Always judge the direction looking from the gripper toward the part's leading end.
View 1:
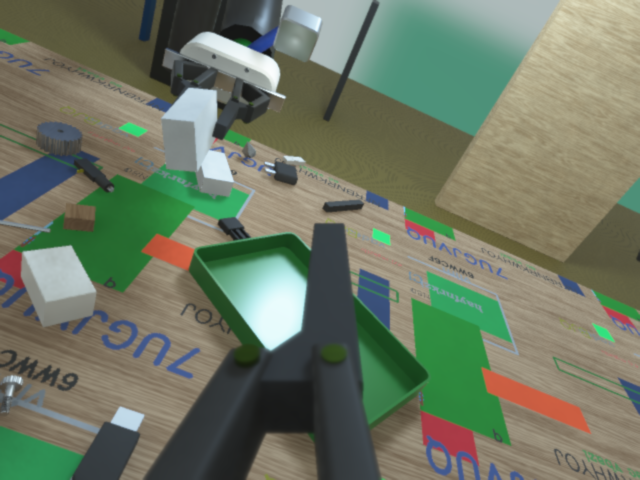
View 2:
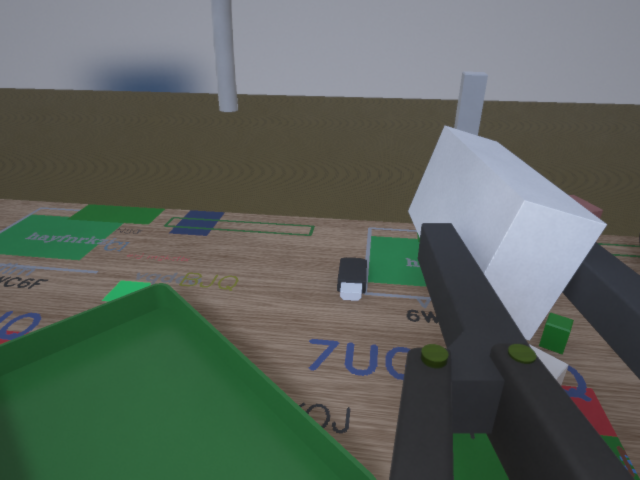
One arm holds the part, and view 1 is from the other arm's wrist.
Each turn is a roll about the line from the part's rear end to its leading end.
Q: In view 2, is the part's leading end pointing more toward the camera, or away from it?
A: away
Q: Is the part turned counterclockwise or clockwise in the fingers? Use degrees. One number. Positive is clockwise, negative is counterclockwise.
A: 17
